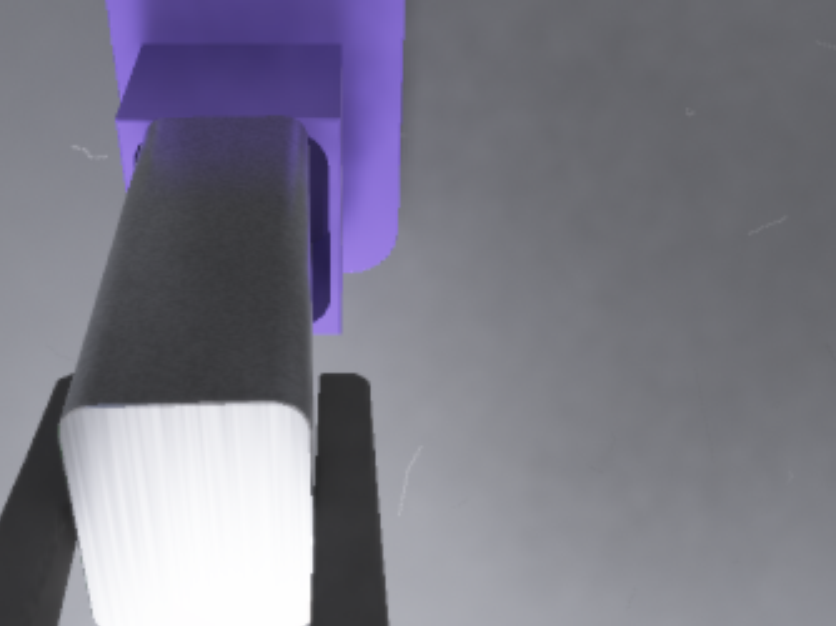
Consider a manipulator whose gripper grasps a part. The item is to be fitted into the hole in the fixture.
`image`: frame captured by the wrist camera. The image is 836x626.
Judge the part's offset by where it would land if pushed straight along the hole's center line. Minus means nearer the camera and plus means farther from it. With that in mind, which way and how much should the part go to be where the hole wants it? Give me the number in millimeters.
+7 mm

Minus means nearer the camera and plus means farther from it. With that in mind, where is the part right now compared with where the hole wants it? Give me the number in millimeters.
-7 mm

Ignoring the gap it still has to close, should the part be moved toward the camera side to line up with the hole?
No

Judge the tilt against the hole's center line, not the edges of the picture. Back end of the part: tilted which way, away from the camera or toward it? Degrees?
Toward the camera, 5°

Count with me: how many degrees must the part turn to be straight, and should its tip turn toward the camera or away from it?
5 degrees, toward the camera.

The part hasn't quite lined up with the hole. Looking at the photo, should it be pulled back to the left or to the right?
It should be pulled back to the right.

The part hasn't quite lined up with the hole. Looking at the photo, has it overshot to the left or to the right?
It has overshot to the left.
